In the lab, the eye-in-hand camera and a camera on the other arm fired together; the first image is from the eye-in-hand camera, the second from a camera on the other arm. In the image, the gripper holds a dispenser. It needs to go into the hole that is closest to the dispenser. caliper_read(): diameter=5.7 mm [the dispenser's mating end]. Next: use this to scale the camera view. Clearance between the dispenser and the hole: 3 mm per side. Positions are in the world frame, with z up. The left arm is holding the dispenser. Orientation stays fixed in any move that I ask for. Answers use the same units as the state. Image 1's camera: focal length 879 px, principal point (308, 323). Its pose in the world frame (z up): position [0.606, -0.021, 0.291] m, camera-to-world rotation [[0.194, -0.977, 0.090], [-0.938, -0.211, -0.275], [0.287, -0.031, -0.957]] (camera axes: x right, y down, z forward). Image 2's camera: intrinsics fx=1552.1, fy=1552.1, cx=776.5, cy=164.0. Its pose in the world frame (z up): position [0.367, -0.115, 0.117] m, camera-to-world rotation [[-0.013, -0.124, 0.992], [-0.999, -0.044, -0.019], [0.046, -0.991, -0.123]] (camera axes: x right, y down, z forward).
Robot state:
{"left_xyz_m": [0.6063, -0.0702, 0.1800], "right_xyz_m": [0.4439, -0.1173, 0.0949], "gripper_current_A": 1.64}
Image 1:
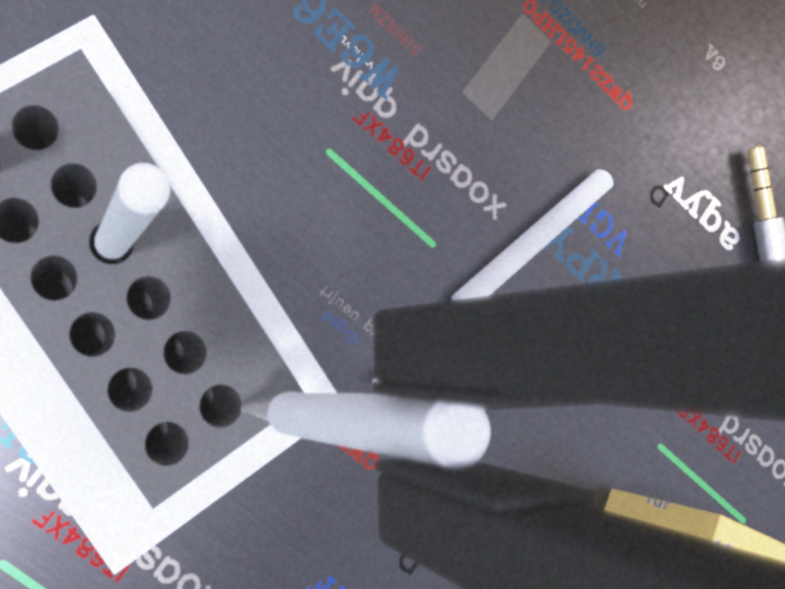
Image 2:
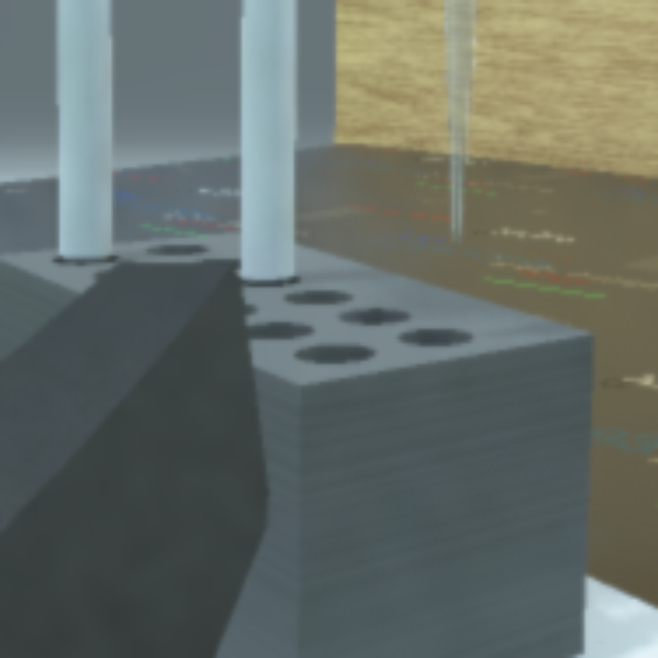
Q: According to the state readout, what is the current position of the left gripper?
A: [0.6063, -0.0702, 0.1800]
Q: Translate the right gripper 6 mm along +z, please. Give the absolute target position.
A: [0.4439, -0.1173, 0.1009]
